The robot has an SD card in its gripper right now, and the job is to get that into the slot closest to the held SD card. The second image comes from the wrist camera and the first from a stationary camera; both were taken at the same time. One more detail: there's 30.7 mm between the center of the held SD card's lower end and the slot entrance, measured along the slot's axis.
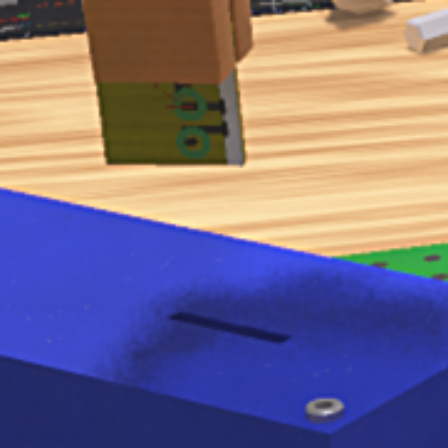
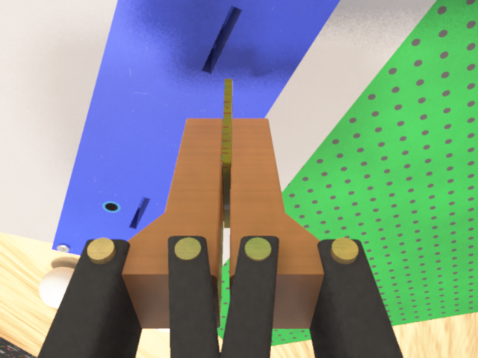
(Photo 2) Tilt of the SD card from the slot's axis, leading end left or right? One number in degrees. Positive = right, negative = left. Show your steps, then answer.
Leading end at (229, 113)
30 mm back along its center line: (227, 191)
If it were straight, that would be at (229, 192)
The difference has a component of 1.9 px left
At about 4.15 px/mm, that's 1.9 / 4.15 = 0.5 mm
Its tail end leans asin(0.5 / 30) = 1° that way, so its leading end points right
=> 1
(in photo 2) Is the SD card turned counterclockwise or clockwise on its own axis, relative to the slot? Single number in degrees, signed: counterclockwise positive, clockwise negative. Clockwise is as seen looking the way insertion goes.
25
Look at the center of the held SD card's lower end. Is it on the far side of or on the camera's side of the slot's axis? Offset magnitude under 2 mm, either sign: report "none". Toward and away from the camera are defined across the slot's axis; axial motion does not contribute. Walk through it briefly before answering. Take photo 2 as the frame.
Photo 2: leading end at (229, 113), slot at (220, 42)
Photo 1: leading end at (176, 164), slot at (229, 327)
Let g be the gap along the axis, d the offset away from photo 2's camera, and s the offset to the right in photo 2
s ≈ 2.9 mm
In photo 2 it looks 19.5 mm out along the axis: 0.5 g + 0.86 d - 0.02 s = 19.5
In photo 1 it looks 28.1 mm out along the axis: 0.93 g + 0.13 d - 0.35 s = 28.1
Solving: g = 30.6 mm, d = 4.9 mm
=> Far side
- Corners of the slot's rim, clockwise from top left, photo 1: (167, 317), (180, 311), (292, 336), (279, 343)
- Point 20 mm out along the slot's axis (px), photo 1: (216, 218)
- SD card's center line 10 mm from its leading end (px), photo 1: (169, 107)
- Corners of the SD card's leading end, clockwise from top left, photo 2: (224, 78), (232, 78), (233, 144), (226, 144)
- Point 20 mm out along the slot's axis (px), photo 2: (219, 77)
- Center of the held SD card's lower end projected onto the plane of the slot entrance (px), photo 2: (229, 55)
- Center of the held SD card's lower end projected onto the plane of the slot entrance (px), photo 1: (197, 332)
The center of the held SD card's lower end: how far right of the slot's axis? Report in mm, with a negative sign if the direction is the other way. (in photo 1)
-5.5
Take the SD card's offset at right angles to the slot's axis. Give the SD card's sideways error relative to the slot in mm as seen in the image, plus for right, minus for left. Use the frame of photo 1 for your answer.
-5.5 mm
